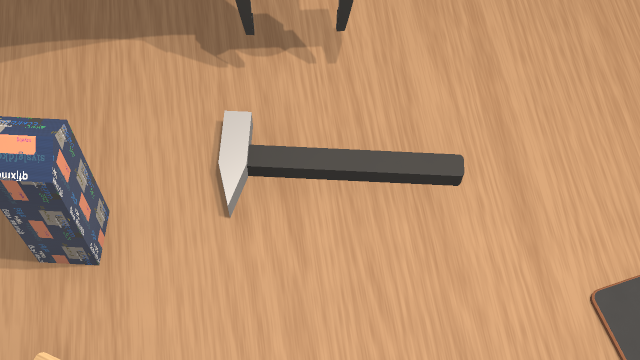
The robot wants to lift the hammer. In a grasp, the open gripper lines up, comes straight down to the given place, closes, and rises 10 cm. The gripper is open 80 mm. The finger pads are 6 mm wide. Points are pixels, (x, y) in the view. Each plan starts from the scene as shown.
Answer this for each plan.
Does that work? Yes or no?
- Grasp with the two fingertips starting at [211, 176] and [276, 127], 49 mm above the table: No
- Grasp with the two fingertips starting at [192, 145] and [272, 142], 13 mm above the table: Yes
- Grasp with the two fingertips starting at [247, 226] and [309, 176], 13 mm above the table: No
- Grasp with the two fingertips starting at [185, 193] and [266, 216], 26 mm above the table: No
